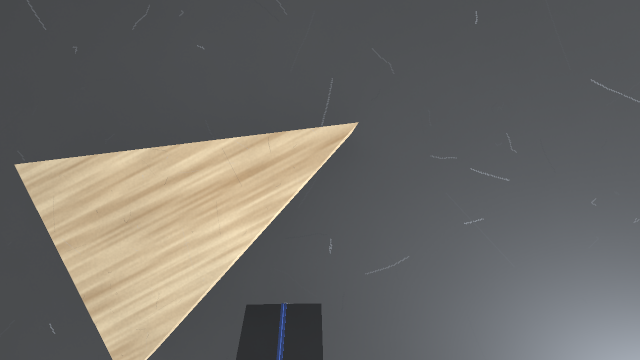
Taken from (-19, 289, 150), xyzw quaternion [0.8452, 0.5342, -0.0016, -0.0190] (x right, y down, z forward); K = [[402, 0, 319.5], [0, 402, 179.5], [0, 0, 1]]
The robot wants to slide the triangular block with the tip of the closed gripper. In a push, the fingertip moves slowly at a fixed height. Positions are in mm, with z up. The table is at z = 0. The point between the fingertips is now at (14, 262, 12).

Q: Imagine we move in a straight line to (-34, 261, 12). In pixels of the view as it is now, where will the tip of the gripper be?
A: (220, 189)

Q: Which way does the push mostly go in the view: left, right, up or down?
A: up

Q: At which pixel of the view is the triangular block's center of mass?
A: (179, 219)

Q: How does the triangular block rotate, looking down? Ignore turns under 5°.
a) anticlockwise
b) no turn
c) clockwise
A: a

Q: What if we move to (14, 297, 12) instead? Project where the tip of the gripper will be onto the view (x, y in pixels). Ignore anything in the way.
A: (375, 272)
